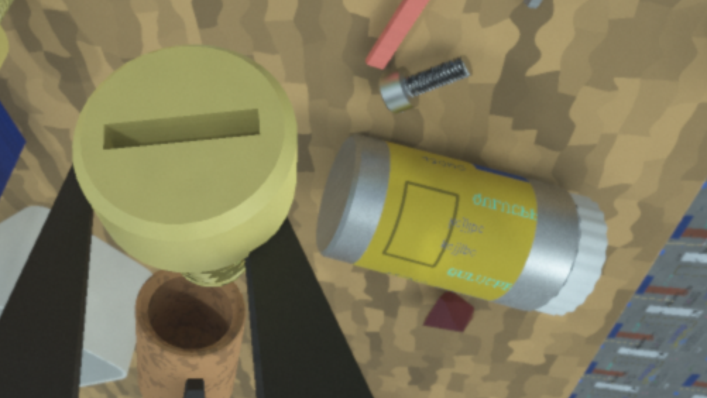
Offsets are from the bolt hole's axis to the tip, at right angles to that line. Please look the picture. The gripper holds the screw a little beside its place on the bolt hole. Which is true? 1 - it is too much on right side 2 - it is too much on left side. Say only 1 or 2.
1
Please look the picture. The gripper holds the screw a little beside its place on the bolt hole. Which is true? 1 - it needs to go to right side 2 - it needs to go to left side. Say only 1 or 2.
2
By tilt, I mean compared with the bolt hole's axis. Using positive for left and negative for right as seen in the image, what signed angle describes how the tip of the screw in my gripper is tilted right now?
-8°
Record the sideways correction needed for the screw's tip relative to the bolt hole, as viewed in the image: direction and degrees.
Left, 8°
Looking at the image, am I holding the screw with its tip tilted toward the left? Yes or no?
No
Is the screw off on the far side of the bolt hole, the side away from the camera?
Yes
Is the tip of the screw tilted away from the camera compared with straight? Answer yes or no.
yes
